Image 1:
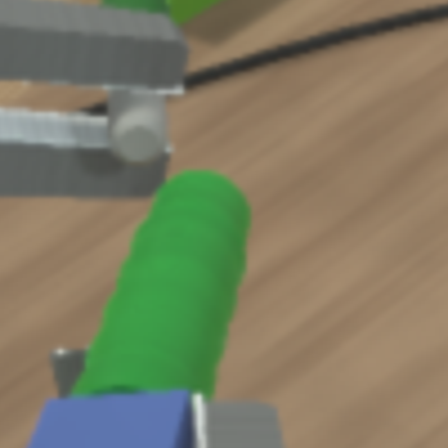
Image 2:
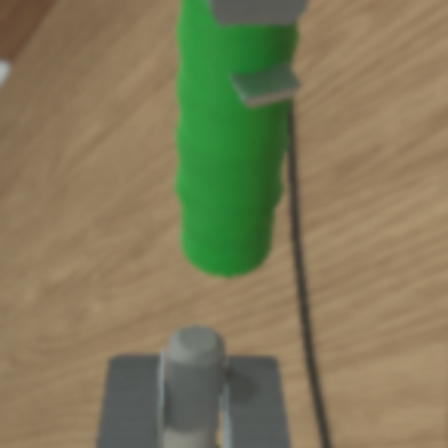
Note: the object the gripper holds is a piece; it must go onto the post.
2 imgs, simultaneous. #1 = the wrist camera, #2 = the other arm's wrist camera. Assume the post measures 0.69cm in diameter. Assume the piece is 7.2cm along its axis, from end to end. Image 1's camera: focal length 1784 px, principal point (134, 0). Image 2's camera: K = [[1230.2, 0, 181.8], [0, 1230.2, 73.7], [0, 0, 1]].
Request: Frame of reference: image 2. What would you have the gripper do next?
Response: Tilt the piece's tail end 12° away from the camera, pivoting on its leading end. Shift the piece 2.4 mm left and 7.7 mm towards the camera. Then slide it straight on.
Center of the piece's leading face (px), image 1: (202, 213)
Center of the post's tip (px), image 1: (138, 144)
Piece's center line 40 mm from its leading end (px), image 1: (137, 412)
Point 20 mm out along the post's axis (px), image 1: (141, 236)
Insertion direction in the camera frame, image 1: [-0.01, -0.40, 0.91]
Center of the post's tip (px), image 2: (197, 338)
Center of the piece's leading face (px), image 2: (226, 241)
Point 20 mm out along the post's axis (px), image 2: (207, 203)
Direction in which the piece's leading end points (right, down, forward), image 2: [-0.01, 0.73, 0.69]
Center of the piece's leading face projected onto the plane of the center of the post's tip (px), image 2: (221, 296)
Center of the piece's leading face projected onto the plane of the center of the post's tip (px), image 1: (198, 175)
